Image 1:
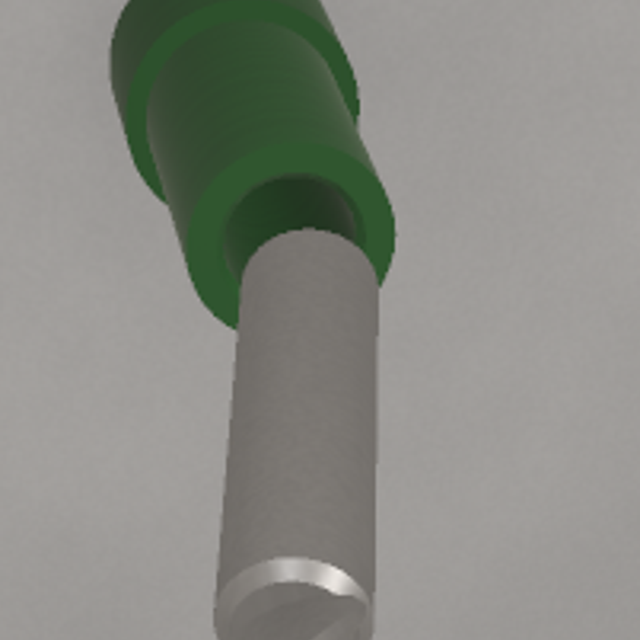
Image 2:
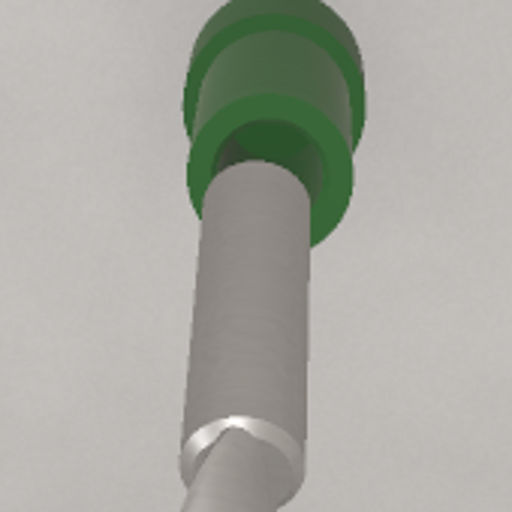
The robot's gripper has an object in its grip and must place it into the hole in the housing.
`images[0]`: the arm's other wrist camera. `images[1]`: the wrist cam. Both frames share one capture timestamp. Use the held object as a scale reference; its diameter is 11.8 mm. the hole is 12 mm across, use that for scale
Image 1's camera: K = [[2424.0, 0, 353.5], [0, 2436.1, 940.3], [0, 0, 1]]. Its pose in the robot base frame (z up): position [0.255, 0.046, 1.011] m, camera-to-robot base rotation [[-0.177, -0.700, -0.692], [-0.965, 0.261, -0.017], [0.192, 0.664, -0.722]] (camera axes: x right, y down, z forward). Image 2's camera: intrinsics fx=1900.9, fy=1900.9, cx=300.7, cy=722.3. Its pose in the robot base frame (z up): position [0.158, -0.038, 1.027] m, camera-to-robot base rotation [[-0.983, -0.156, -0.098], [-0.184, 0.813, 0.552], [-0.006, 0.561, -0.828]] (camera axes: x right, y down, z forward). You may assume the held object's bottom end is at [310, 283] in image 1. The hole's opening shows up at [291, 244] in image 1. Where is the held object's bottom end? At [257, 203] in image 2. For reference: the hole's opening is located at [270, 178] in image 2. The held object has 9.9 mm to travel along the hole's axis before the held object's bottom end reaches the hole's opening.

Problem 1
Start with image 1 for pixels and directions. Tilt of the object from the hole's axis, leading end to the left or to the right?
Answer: right

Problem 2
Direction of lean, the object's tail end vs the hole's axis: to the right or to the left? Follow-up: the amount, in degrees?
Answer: 12.5° left

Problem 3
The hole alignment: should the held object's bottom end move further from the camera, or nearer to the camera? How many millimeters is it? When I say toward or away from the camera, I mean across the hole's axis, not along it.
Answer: 1.2 mm further
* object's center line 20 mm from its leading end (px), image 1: [303, 419]
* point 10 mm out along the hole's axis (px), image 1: [311, 298]
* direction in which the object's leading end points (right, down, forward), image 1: [0.01, -0.73, 0.69]
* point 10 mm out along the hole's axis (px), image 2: [268, 207]
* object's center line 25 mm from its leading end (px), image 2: [249, 338]
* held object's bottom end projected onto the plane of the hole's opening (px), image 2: [259, 174]
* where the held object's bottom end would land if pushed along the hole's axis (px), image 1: [290, 231]
